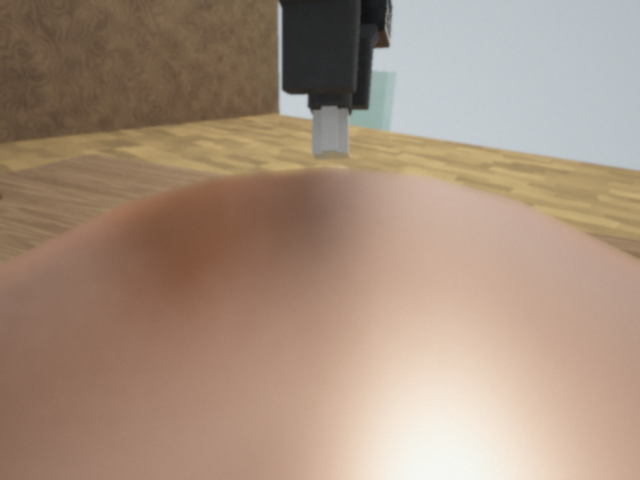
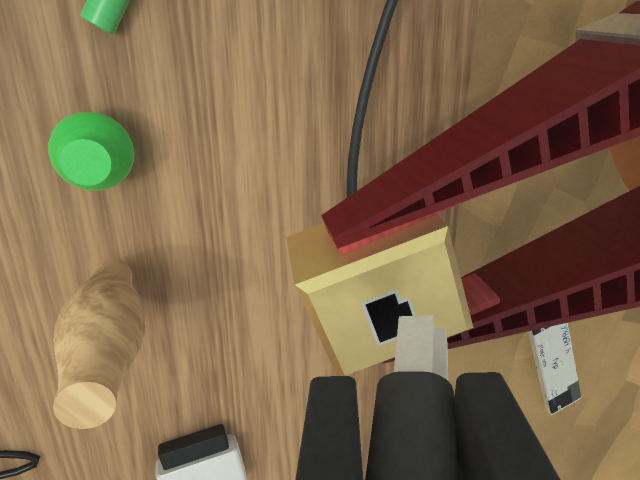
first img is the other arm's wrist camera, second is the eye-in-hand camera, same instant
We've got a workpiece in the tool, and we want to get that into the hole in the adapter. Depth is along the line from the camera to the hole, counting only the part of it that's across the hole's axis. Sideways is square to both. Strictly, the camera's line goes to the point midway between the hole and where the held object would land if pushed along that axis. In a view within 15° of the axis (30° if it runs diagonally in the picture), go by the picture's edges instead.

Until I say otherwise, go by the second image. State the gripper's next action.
Tilt the workpiece's rear end 20° right, pivoting on its leading end. Twist it 7° counterclockwise, as seen from its rear end. Move the workpiece 5 mm left and 3 mm away from the camera. Then slide it straight in.
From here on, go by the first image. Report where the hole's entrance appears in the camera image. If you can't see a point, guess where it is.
x=321, y=192
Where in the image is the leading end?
x=331, y=156
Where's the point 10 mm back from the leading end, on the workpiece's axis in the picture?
x=331, y=127
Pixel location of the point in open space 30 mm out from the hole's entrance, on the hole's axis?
x=320, y=101
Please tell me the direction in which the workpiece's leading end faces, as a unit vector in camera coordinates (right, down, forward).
[0.00, 1.00, -0.09]
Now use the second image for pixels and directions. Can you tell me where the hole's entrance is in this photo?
x=387, y=318
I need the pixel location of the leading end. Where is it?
x=418, y=336
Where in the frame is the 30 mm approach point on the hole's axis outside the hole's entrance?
x=431, y=420
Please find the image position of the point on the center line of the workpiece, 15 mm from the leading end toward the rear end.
x=416, y=396
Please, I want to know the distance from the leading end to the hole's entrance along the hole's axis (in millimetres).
13
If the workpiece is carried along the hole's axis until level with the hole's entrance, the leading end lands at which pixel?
x=401, y=300
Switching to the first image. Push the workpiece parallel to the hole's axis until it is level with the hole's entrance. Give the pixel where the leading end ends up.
x=330, y=194
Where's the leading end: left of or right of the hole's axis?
Right
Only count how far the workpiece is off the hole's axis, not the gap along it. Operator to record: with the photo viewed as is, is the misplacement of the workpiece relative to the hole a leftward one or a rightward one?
Rightward
